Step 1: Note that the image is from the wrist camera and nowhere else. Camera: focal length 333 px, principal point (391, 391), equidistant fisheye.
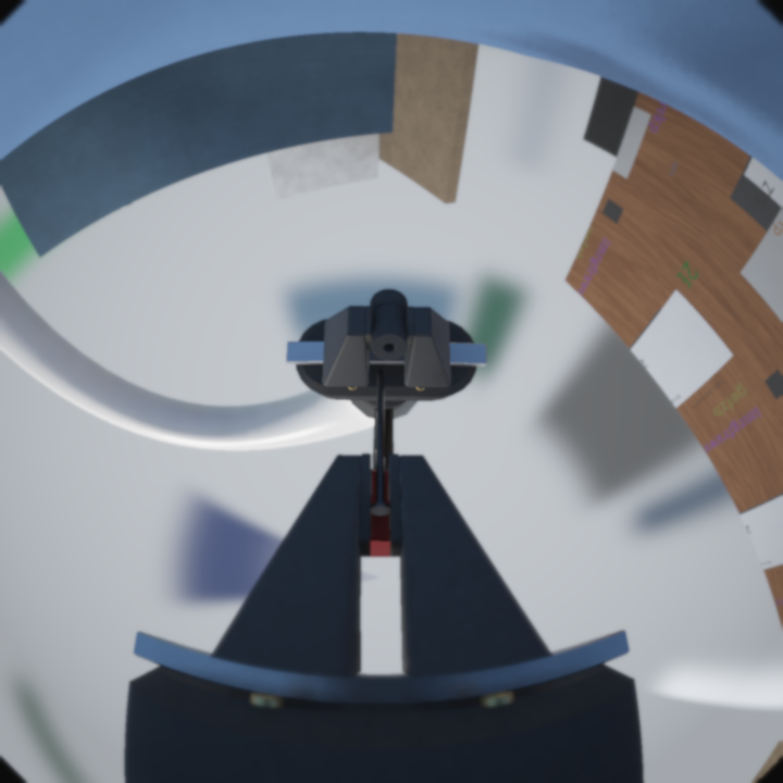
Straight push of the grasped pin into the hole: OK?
Not yet. Swing the grasped pin's tail end 4° to the far side, pivoting on its tip. Move the grasped pin 0.29 cm right and 0.18 cm to the near side. Then slide it straight in.
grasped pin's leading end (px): (380, 368)
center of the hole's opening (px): (389, 347)
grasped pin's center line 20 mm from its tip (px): (380, 413)
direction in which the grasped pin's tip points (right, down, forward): [-0.02, -0.69, 0.72]
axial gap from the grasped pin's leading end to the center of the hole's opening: 0.81 cm
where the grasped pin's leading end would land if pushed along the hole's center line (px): (380, 351)
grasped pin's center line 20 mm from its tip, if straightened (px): (380, 416)
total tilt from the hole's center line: 4°
